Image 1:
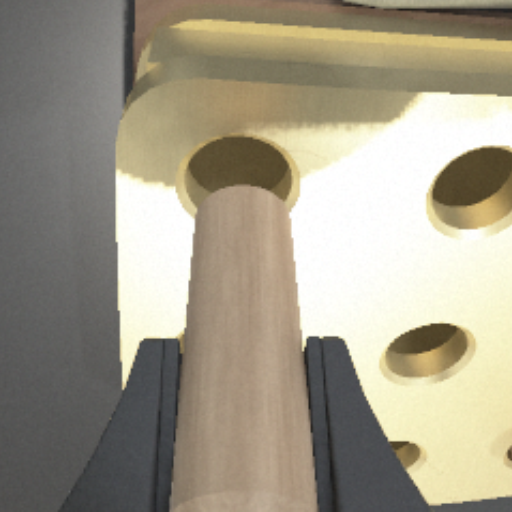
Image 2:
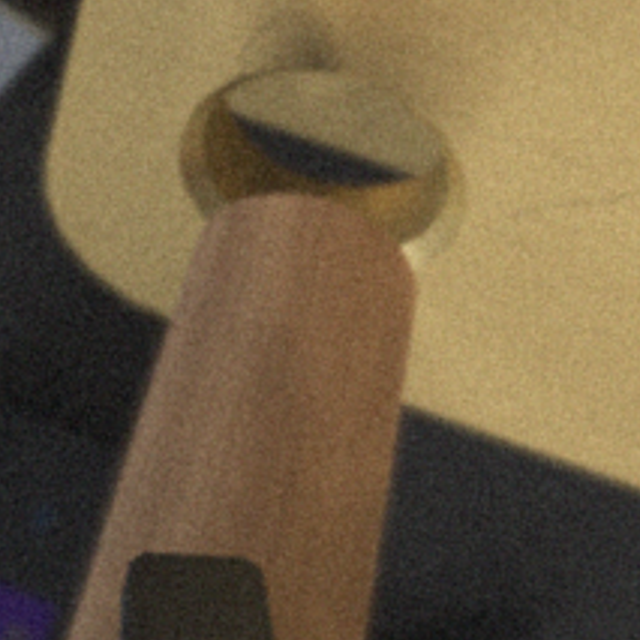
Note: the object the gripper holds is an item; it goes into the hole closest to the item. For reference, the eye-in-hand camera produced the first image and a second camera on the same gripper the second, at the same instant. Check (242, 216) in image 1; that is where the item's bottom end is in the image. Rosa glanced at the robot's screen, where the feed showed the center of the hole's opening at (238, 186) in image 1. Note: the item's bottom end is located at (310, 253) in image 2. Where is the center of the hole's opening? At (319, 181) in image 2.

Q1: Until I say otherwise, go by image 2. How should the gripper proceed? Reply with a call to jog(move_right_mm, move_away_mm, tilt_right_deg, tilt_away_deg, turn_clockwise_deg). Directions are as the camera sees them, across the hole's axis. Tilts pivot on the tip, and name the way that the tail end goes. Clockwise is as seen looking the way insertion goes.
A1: jog(-0.5, 0.7, 0, 0, 0)
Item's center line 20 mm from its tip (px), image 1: (243, 316)
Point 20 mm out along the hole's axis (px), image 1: (238, 275)
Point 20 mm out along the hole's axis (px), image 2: (253, 442)
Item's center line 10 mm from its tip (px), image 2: (277, 389)
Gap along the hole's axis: 6.7 mm
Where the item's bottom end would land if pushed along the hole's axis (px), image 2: (329, 176)
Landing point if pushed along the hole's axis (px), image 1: (242, 189)
